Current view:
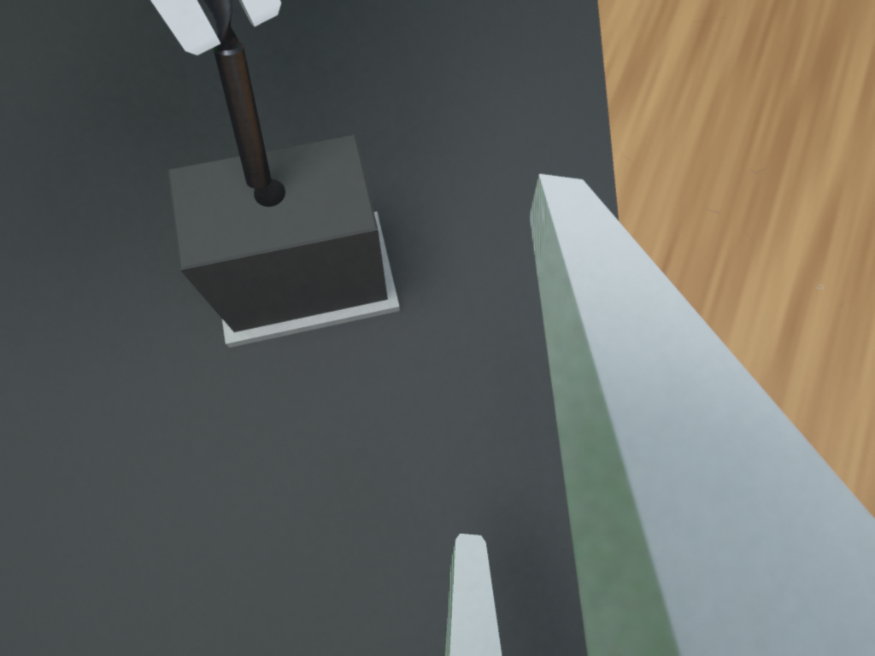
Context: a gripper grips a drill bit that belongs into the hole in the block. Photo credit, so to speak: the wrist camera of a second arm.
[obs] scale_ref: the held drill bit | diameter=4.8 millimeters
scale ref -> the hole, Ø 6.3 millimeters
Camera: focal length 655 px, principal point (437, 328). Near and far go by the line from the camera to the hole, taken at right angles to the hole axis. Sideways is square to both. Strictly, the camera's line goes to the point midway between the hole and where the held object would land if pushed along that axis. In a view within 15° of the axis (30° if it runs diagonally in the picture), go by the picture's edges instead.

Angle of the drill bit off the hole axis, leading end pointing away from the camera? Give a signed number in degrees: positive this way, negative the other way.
-18.8
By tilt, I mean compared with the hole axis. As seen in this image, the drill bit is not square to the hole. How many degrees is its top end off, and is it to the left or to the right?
8.9 degrees, to the right
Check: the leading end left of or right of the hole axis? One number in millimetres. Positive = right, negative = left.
-1
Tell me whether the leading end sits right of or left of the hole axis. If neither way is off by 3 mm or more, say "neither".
neither
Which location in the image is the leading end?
(259, 182)
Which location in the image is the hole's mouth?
(269, 192)
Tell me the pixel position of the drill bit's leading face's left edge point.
(249, 185)
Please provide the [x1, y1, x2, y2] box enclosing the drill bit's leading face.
[249, 176, 269, 189]
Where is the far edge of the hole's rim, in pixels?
(264, 180)
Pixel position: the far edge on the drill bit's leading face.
(256, 177)
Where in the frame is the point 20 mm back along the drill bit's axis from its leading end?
(237, 87)
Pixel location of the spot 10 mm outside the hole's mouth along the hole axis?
(257, 164)
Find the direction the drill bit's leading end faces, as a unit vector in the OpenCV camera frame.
[-0.03, 0.64, 0.77]
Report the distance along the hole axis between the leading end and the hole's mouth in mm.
4 mm
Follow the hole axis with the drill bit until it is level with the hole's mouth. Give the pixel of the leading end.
(264, 193)
